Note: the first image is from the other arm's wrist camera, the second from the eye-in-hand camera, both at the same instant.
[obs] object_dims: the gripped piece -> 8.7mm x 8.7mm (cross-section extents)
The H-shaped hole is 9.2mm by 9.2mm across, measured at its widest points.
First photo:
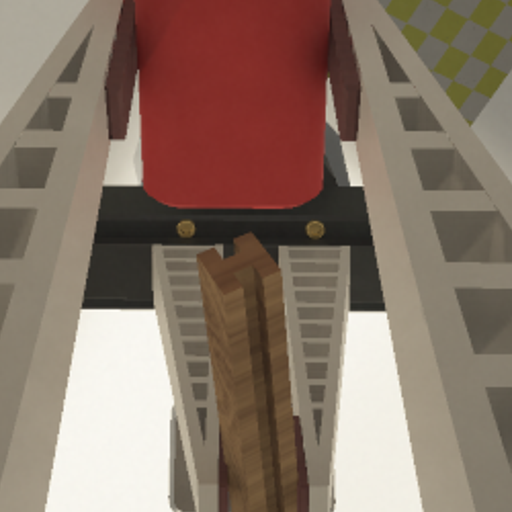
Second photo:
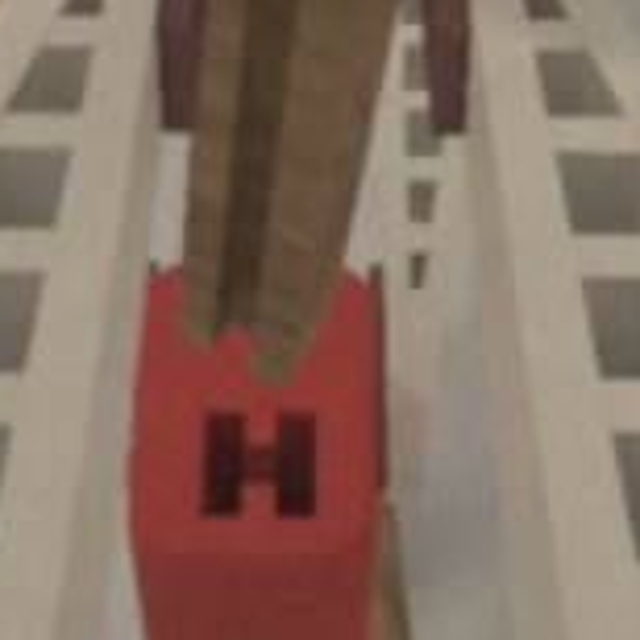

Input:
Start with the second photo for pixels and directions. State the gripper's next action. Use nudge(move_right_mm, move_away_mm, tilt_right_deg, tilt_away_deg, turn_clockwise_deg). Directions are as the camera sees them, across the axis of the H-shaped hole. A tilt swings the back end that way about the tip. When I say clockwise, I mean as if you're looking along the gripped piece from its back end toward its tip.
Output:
nudge(-0.3, -0.3, -4, 7, -27)
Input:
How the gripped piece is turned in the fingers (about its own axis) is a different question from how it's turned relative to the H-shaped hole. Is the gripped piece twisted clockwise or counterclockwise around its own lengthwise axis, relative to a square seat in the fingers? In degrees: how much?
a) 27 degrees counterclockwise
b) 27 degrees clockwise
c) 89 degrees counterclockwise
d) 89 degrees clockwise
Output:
b
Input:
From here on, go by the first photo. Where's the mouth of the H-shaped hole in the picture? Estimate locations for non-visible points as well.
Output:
(236,122)
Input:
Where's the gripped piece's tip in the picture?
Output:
(238,262)
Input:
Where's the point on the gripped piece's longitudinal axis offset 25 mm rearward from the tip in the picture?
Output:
(251,385)
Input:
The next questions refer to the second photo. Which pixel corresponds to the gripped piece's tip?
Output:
(257,315)
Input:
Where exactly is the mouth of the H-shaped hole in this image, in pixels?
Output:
(258,462)
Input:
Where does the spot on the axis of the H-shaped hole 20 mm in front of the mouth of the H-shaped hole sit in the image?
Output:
(254,331)
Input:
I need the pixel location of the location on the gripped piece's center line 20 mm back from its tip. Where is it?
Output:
(276,182)
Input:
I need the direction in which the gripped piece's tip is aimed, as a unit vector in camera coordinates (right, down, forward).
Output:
[-0.07, 0.62, 0.78]
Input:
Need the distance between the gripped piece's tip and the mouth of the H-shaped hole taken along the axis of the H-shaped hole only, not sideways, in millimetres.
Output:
21.7
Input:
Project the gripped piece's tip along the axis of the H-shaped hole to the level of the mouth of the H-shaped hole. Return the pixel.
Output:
(262,459)
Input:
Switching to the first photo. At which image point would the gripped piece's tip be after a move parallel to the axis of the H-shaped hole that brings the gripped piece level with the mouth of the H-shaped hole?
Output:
(238,123)
